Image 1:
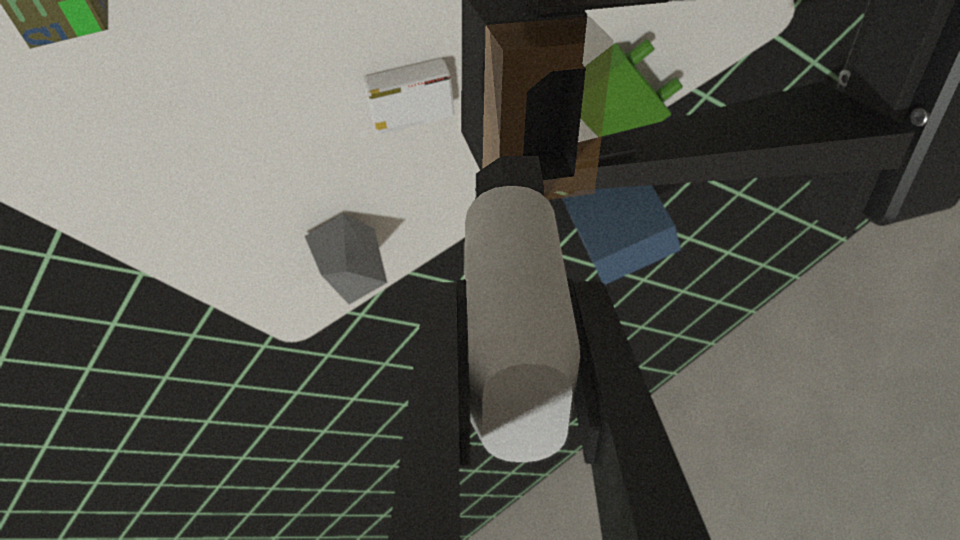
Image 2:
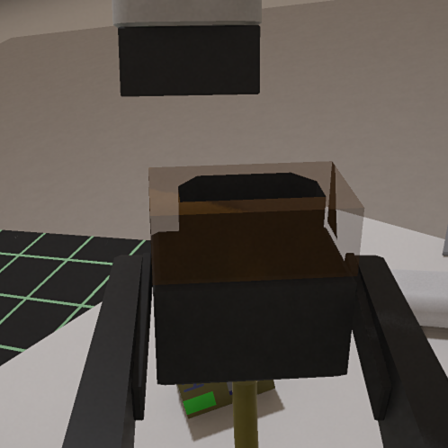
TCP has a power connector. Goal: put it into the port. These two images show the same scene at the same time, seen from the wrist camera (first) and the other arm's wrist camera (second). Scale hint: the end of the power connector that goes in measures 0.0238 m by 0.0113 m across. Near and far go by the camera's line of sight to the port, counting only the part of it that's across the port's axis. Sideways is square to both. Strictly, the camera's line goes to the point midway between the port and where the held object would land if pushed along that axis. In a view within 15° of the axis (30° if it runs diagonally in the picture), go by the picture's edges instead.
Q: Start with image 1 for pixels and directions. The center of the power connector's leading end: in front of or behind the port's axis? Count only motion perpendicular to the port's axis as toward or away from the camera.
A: behind
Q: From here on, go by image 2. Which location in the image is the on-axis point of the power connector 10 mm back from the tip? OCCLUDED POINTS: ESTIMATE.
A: (187, 35)
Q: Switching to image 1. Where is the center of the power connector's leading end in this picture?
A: (504, 210)
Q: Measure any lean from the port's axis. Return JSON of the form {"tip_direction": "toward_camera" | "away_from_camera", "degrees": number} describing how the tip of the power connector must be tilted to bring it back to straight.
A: {"tip_direction": "toward_camera", "degrees": 7}
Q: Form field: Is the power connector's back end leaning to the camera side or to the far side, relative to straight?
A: The back end leans 7° to the camera side.
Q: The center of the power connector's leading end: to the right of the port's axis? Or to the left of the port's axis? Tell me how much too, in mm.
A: left, 15.9 mm
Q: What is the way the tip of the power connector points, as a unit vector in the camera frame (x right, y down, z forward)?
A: [-0.03, -0.61, 0.79]
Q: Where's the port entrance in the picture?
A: (552, 127)
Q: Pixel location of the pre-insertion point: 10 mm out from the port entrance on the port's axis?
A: (569, 152)
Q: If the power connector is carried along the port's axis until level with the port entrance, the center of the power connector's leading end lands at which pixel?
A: (487, 175)
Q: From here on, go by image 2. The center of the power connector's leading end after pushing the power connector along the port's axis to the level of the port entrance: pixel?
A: (189, 161)
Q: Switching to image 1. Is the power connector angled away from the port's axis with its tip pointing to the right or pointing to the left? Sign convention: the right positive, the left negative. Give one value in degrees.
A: 11
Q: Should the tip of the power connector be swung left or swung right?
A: It should be swung left.
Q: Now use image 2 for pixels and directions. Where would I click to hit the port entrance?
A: (248, 186)
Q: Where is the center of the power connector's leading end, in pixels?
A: (188, 94)
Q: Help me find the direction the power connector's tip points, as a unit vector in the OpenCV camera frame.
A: [0.02, 0.97, 0.24]
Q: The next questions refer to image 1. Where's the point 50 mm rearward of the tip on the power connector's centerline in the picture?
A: (525, 408)
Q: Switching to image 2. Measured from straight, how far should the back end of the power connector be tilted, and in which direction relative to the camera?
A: 13°, toward the camera
